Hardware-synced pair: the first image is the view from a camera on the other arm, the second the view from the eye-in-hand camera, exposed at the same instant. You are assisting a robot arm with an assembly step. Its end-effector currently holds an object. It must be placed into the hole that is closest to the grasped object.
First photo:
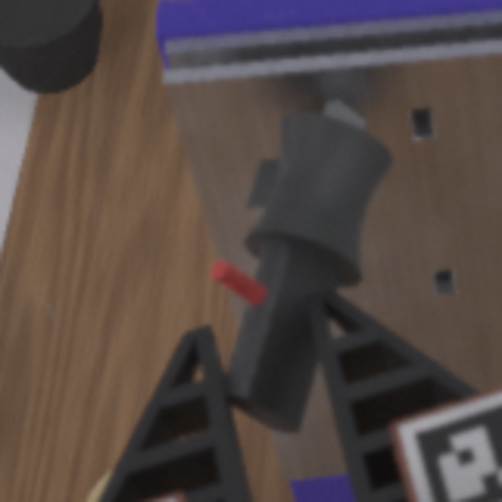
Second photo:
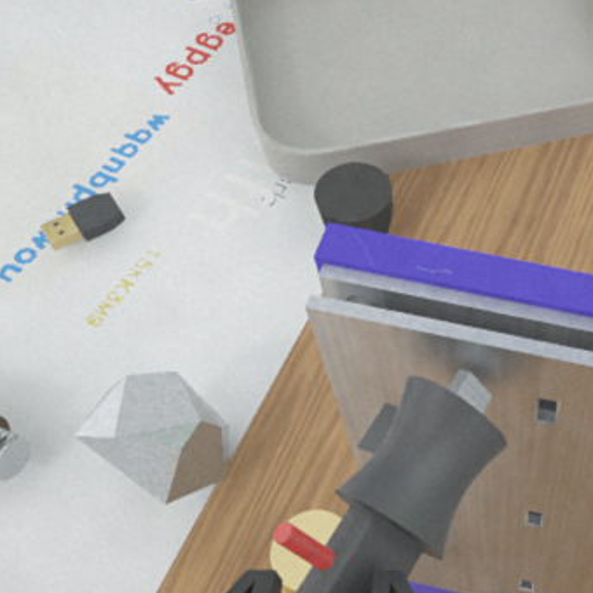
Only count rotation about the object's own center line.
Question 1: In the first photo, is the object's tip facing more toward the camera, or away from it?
away
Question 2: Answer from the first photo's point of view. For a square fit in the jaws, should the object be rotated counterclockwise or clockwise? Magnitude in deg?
clockwise, 31 deg
